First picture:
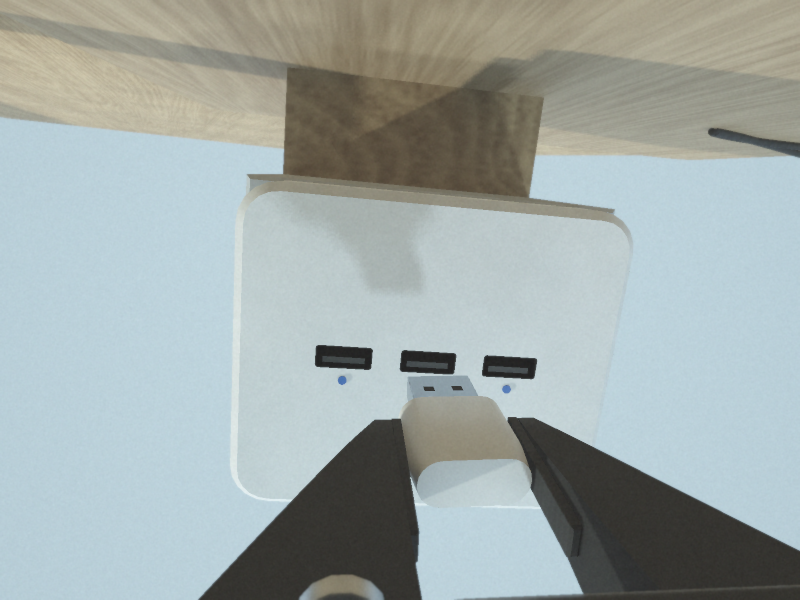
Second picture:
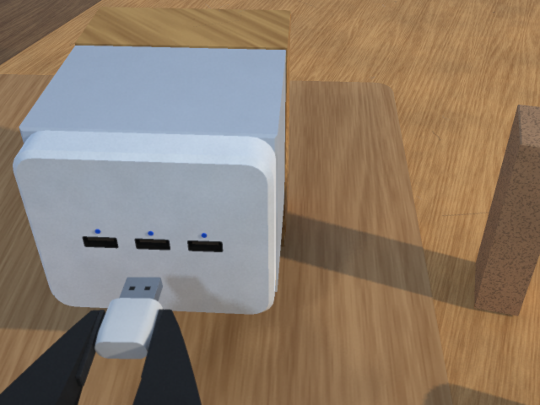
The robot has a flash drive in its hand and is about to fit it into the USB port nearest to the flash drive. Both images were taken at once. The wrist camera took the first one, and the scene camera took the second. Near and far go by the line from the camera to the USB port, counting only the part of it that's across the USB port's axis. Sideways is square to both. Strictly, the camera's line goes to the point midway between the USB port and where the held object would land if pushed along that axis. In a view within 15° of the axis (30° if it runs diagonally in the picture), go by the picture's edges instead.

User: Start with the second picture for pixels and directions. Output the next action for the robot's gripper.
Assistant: Tilt the flash drive's rear end 2.2° farther from the camera, pivoting on its leading end. Roll it 3.9° clockwise, as seen from its rear end. Move the flash drive 0.0013 m left and 0.0012 m closer to the camera. Then slide it straight in.
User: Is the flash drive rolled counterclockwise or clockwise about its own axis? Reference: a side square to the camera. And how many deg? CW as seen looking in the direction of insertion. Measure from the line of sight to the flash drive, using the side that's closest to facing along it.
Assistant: Counterclockwise, 24.4°
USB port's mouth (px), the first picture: (428, 362)
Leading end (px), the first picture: (437, 385)
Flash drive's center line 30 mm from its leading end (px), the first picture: (473, 479)
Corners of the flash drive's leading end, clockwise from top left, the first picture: (407, 375), (468, 374), (466, 395), (406, 396)
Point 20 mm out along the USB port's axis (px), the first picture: (442, 399)
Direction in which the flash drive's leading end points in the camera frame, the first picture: [-0.10, -0.28, 0.95]
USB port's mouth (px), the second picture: (152, 244)
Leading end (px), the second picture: (145, 281)
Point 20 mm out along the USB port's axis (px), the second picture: (140, 283)
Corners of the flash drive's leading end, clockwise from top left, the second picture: (126, 276), (161, 276), (163, 286), (129, 286)
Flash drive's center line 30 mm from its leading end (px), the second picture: (121, 348)
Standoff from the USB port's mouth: 0.0173 m
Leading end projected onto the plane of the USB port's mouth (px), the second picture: (155, 247)
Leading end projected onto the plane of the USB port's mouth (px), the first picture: (425, 355)
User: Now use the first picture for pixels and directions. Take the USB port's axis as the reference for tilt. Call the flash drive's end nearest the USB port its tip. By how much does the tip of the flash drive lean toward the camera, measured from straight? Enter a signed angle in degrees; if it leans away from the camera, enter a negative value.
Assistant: 2.9°
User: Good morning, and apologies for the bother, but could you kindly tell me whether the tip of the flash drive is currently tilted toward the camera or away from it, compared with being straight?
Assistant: Toward
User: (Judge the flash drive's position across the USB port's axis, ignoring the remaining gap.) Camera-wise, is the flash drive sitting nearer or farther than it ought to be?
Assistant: nearer
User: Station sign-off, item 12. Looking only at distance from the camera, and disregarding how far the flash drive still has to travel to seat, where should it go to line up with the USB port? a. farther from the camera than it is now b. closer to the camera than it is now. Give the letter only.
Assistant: a
